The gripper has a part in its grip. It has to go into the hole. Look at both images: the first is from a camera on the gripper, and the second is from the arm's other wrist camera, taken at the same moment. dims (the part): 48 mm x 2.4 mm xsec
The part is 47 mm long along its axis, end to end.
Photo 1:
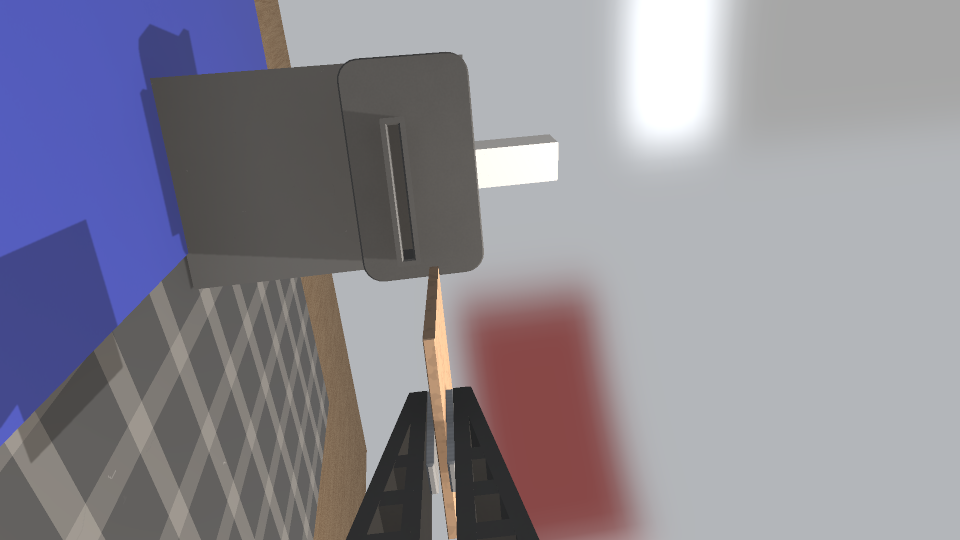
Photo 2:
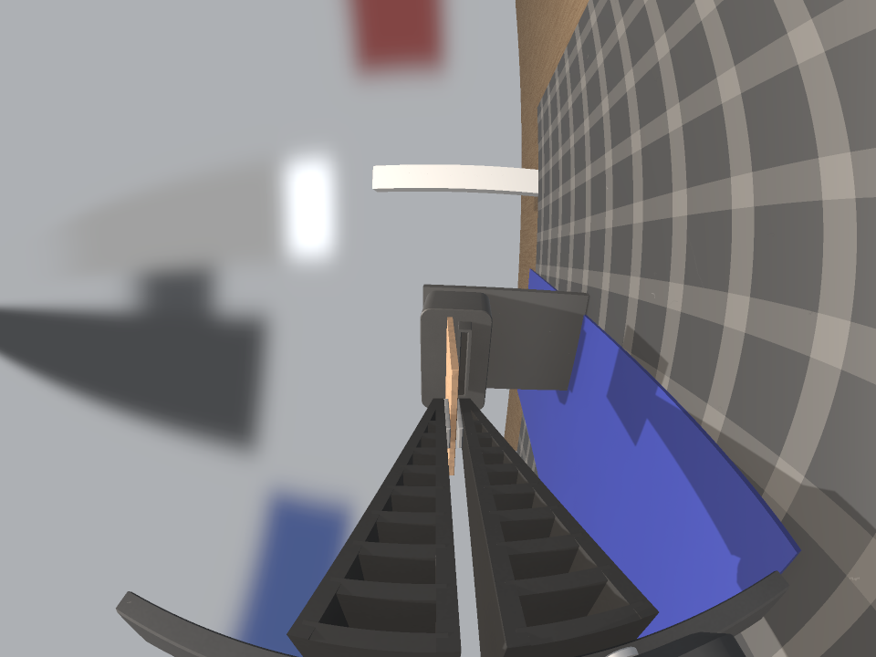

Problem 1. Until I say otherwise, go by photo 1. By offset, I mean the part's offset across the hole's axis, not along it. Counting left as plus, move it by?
10.4 mm
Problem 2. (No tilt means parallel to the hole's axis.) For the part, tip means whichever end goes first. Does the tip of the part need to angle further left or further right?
Further left
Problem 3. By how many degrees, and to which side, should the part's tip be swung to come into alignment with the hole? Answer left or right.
5 degrees, left
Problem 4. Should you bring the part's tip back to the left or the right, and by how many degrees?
The left, 5°
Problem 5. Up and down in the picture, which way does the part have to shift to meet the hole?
Up
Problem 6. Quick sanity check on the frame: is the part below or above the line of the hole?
Below
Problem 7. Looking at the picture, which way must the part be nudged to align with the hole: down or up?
Up
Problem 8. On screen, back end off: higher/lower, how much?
Lower, 4°
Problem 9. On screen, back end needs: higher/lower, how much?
Higher, 4°
